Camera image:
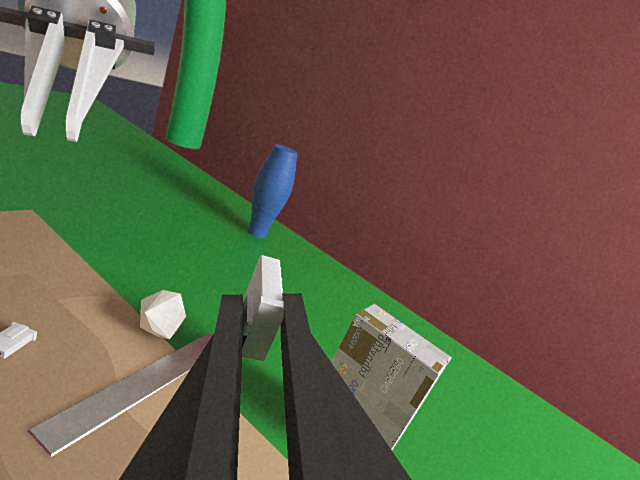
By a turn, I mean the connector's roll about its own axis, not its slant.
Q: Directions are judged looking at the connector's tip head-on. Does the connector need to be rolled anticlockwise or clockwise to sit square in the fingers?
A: clockwise

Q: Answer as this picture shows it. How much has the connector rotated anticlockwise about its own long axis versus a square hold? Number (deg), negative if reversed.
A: -18

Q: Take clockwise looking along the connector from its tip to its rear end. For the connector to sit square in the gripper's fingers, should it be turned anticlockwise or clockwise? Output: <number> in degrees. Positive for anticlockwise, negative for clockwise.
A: -18

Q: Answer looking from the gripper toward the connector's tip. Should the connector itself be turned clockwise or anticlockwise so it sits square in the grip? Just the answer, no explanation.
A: anticlockwise

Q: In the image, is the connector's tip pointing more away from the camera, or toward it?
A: away
